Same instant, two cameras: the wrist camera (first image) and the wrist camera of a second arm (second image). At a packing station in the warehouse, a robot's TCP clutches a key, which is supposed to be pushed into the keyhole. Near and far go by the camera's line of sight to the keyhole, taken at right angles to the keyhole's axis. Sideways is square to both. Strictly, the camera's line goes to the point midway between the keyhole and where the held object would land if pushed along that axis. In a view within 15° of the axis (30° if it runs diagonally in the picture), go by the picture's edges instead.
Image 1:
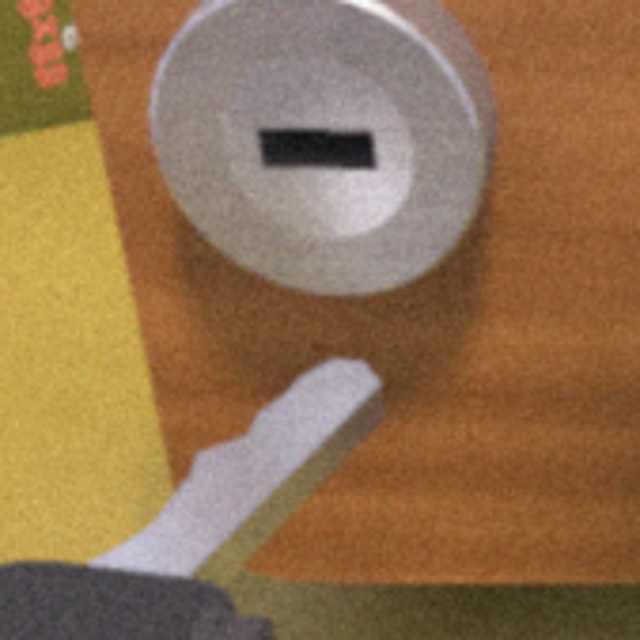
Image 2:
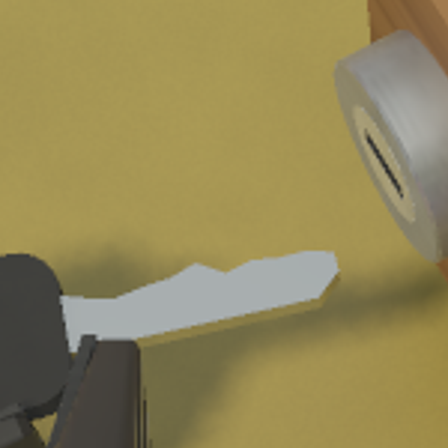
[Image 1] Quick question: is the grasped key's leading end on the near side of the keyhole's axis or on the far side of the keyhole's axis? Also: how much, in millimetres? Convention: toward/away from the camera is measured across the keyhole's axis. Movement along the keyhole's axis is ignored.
12.1 mm to the far side
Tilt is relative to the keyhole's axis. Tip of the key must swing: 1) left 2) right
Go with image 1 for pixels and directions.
1
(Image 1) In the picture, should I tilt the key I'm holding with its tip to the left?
Yes
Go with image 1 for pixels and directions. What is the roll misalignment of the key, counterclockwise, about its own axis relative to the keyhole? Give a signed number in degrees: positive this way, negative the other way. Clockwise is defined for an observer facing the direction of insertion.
2.3
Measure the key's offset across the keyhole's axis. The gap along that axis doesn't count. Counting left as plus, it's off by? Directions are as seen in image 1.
-8.9 mm
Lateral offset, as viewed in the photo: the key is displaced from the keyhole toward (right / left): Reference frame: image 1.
Right
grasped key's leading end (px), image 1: [351, 377]
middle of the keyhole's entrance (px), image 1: [318, 149]
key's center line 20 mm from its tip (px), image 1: [221, 503]
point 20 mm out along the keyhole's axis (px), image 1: [260, 260]
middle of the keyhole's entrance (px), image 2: [384, 164]
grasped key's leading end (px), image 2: [337, 266]
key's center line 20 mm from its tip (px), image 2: [169, 303]
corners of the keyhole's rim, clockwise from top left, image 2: [365, 127], [402, 188], [403, 201], [366, 140]
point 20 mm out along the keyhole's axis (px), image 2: [222, 245]
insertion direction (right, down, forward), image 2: [0.88, -0.46, 0.14]
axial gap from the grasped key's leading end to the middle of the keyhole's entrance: 8.1 mm
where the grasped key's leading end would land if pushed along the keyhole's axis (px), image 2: [397, 235]
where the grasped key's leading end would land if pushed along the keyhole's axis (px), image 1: [370, 329]
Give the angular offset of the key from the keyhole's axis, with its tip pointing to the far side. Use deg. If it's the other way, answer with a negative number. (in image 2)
-5.8
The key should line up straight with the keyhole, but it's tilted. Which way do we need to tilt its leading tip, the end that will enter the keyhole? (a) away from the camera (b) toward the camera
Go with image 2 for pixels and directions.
a
